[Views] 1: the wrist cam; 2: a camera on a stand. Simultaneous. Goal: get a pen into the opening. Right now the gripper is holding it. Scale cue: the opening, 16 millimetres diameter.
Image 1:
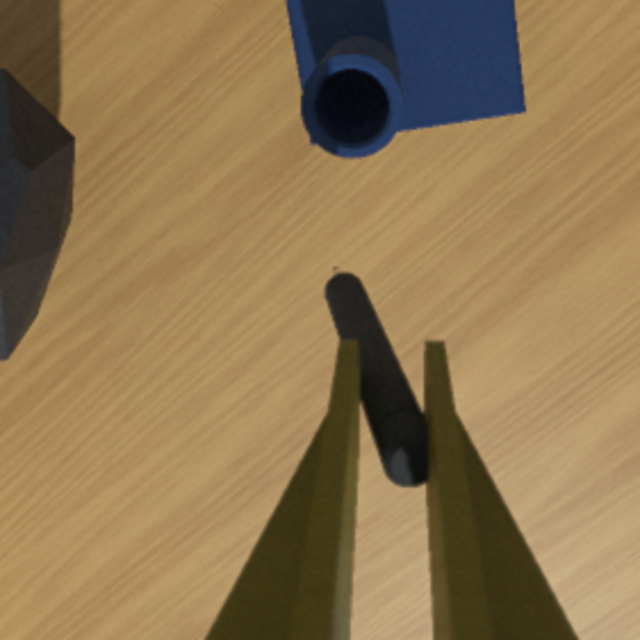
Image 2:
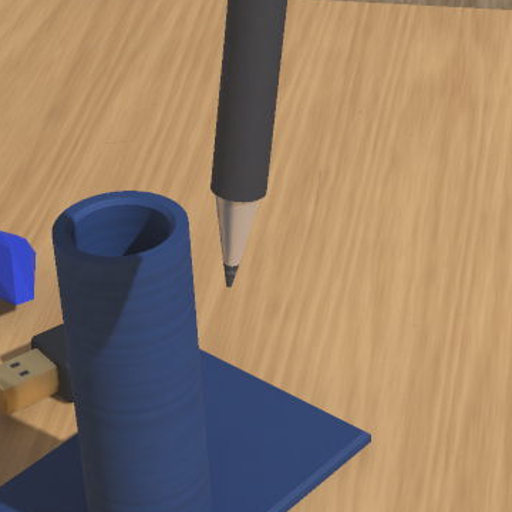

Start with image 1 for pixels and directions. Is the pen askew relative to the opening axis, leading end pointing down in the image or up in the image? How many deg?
1 degree up
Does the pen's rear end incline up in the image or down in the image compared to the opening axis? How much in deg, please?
1 degree down
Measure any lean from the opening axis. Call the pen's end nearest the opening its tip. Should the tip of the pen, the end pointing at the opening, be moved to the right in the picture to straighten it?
Yes
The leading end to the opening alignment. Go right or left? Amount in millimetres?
3.8 mm right
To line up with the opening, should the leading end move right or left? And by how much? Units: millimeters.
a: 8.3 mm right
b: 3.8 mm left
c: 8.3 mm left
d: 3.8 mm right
d
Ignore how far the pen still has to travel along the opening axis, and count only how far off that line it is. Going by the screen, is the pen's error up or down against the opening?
The error is down on the screen.
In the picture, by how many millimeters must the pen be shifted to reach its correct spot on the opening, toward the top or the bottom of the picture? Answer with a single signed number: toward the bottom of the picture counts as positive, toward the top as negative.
-33.6 mm
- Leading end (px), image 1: [334, 268]
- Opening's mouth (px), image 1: [351, 107]
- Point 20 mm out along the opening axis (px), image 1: [348, 119]
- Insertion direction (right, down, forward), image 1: [0.00, -0.32, 0.95]
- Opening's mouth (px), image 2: [120, 226]
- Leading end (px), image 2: [229, 285]
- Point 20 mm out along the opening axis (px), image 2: [109, 121]
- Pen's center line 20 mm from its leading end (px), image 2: [240, 168]
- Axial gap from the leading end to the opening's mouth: 7.0 mm
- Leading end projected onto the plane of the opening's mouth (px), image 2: [231, 323]
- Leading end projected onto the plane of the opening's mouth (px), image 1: [336, 259]
